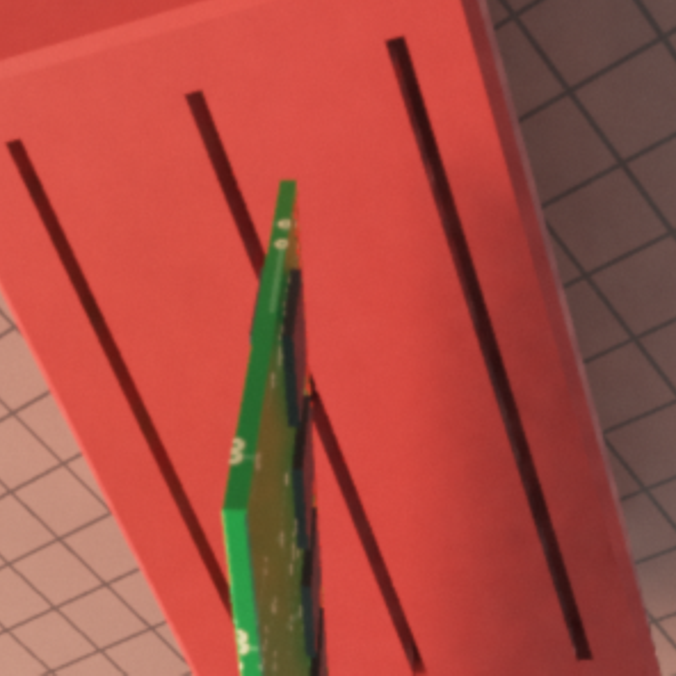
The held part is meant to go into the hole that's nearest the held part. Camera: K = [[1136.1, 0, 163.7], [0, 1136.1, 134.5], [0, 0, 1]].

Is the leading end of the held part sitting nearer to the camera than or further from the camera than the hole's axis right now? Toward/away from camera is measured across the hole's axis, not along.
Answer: further

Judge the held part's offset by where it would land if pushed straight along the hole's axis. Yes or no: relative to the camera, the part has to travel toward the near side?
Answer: Yes

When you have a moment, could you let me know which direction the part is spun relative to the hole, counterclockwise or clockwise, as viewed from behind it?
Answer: Clockwise

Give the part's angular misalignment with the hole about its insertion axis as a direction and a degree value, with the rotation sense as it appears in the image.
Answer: clockwise 14 deg

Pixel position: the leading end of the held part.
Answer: (311, 520)

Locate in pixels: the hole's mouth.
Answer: (321, 420)

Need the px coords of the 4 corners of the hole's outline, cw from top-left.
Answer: (189, 109), (207, 104), (424, 665), (409, 666)

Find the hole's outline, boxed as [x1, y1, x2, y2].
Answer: [189, 104, 424, 666]

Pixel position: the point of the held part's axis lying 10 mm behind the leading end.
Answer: (305, 594)

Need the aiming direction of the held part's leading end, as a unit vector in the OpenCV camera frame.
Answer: [0.18, -0.46, 0.87]

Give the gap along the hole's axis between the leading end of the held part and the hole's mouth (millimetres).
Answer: 9.9 mm

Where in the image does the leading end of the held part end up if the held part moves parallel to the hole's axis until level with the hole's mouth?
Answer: (317, 457)

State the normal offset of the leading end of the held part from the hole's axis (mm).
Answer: 5.8 mm
